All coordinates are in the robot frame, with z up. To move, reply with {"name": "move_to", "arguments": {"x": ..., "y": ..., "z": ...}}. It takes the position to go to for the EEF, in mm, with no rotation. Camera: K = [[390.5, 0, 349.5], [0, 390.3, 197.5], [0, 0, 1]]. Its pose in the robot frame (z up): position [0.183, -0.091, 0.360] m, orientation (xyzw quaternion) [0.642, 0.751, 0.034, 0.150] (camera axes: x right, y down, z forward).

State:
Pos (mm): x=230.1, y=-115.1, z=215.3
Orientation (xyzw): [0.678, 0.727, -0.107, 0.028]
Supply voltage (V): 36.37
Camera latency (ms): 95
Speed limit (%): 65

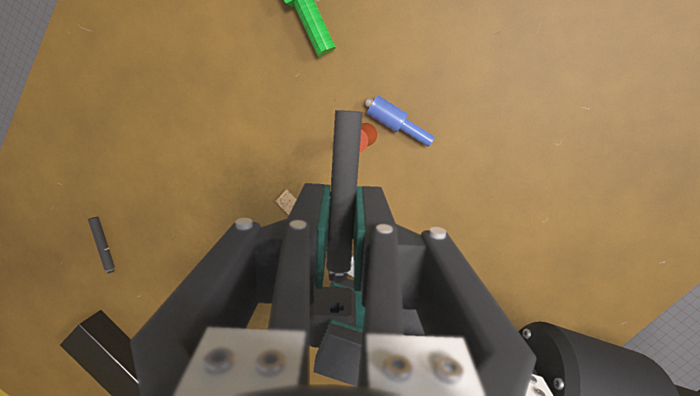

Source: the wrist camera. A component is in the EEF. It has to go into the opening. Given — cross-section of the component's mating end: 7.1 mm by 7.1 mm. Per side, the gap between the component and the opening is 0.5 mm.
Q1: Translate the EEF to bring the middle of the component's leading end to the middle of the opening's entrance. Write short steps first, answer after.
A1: Now at x=230.1, y=-115.1, z=215.3
Move by x=22.6, y=-1.8, z=-15.7
x: 230.1 + 22.6 = 252.7
y: -115.1 - 1.8 = -116.9
z: 215.3 - 15.7 = 199.6
Answer: {"name": "move_to", "arguments": {"x": 252.7, "y": -116.9, "z": 199.6}}
